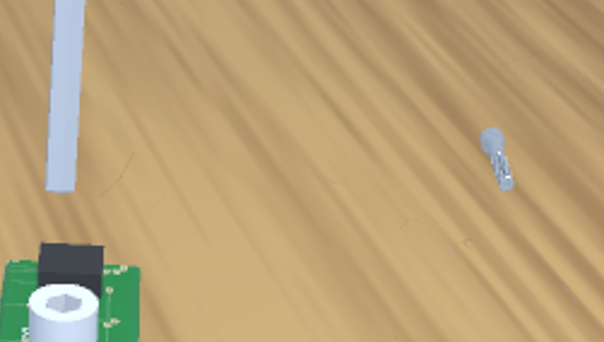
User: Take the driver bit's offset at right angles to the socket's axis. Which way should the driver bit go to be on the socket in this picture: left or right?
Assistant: right
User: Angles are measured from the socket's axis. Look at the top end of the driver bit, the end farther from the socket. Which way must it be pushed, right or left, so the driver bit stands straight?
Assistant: Left
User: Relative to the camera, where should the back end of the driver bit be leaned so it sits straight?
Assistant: Toward the camera
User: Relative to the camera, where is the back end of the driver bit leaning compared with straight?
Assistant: Away from the camera
